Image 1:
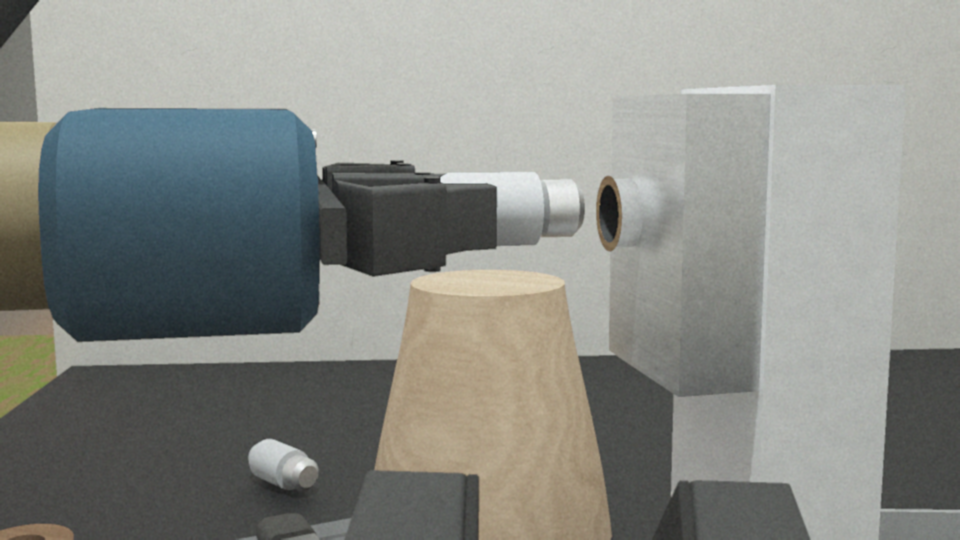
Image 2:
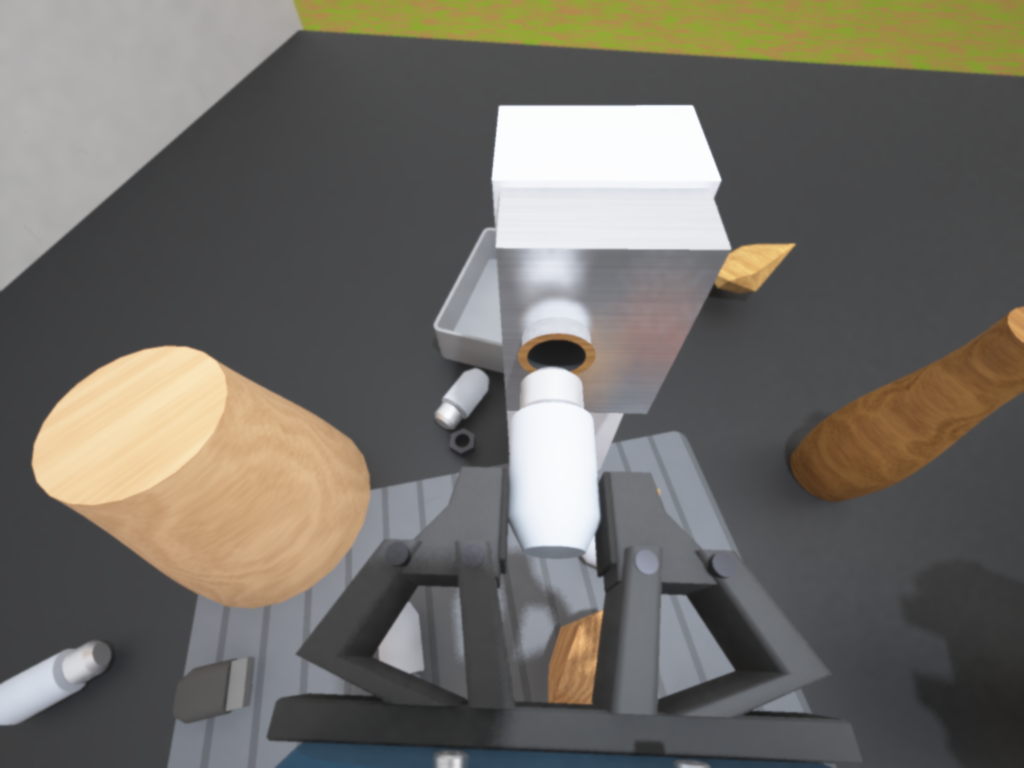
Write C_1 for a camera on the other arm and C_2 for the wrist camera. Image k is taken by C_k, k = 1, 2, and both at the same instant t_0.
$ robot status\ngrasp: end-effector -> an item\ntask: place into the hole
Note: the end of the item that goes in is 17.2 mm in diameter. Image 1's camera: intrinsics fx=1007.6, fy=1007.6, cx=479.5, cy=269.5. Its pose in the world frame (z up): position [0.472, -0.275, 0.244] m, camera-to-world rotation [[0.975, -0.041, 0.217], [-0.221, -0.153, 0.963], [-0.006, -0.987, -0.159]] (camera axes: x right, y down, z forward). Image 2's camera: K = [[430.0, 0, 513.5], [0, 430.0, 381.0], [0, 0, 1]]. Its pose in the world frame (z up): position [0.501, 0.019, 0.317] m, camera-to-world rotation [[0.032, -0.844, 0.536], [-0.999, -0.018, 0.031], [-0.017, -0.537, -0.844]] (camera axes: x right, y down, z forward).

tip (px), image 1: (578, 208)
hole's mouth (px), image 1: (608, 213)
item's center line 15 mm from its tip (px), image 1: (530, 209)
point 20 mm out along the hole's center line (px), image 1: (544, 215)
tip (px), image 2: (550, 379)
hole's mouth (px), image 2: (556, 357)
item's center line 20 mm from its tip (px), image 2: (552, 443)
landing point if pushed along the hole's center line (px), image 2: (550, 353)
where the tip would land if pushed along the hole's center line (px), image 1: (606, 207)
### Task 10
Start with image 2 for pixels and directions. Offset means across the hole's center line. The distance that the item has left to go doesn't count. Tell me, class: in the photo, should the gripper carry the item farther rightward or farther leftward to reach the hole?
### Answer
It should carry it farther rightward.
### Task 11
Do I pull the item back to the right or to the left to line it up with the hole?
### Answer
right
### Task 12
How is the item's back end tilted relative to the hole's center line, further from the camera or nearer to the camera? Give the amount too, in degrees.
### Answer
1° nearer
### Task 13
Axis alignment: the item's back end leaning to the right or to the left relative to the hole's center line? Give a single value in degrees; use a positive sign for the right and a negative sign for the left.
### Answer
0
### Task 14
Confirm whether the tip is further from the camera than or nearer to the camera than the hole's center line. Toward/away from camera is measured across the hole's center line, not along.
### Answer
nearer
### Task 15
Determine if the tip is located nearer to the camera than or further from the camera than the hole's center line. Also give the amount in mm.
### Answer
1.8 mm nearer
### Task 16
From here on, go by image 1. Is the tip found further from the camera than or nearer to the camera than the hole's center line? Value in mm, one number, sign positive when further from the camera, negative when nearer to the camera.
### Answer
1.7
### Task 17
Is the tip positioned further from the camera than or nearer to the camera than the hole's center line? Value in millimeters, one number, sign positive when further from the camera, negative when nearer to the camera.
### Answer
1.7
